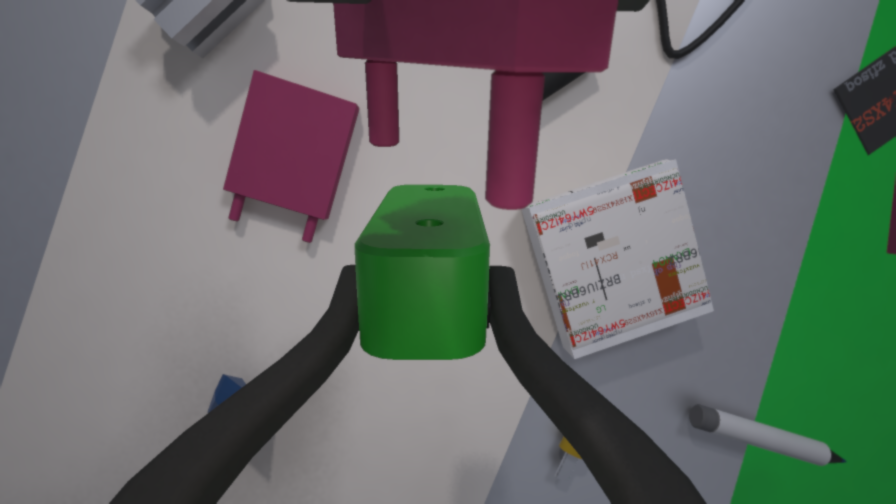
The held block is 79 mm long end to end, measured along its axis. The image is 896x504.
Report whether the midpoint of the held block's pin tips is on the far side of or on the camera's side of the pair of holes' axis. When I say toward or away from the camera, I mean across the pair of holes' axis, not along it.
camera's side

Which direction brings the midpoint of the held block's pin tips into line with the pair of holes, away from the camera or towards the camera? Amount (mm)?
away, 47.5 mm

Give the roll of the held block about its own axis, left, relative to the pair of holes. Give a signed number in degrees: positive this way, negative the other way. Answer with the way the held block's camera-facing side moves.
-28

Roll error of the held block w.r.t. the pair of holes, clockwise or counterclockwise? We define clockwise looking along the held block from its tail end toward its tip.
counterclockwise

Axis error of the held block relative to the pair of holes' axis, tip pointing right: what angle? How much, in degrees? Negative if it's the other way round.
0

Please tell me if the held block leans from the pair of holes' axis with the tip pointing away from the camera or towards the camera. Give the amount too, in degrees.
away, 5 deg

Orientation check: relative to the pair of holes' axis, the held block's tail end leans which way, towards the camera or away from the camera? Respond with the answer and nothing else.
towards

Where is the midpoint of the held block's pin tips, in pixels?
(432, 167)

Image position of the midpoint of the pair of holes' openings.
(432, 203)

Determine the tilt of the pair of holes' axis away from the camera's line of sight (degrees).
78 deg

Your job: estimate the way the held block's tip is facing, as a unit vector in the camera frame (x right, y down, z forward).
[-0.03, 0.91, 0.41]

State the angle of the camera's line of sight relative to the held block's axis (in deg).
77 deg

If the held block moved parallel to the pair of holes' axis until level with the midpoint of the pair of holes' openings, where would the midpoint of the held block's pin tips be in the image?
(432, 266)

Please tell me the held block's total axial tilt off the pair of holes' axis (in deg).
5 deg
